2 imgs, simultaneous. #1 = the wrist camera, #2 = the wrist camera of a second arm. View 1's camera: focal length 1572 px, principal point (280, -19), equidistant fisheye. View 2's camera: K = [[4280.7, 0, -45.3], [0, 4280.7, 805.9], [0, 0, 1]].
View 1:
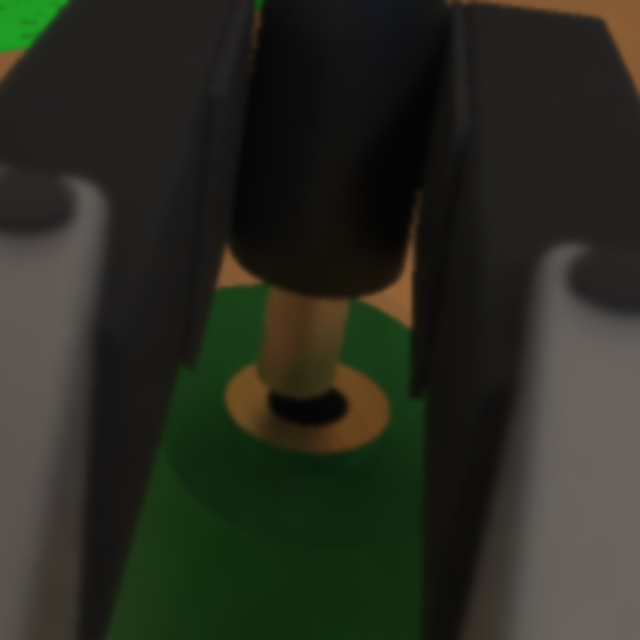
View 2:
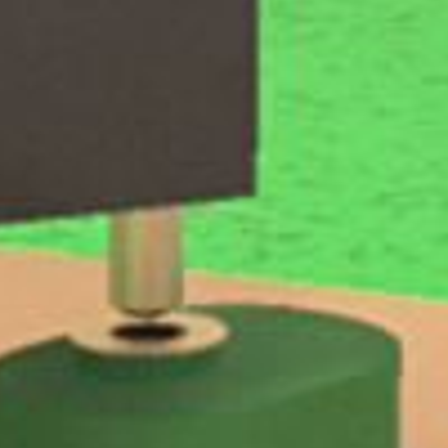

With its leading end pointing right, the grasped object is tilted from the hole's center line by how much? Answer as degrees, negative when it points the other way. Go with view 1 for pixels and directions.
-2

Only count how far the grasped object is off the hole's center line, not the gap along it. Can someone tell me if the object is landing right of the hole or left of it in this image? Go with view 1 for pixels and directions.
It's landing left of it.

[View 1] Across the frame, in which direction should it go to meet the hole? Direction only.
right

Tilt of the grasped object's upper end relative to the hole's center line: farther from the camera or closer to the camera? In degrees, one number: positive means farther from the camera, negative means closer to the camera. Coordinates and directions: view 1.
-1
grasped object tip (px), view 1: (294, 383)
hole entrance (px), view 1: (307, 403)
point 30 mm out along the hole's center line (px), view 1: (363, 2)
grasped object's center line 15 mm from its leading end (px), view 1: (325, 197)
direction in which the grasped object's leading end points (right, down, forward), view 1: [-0.13, 0.92, 0.36]
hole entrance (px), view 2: (148, 332)
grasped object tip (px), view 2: (145, 310)
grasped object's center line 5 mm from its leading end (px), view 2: (145, 243)
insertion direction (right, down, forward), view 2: [0.02, 0.93, 0.37]
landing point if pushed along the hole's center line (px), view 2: (146, 328)
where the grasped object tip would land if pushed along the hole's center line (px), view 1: (291, 398)
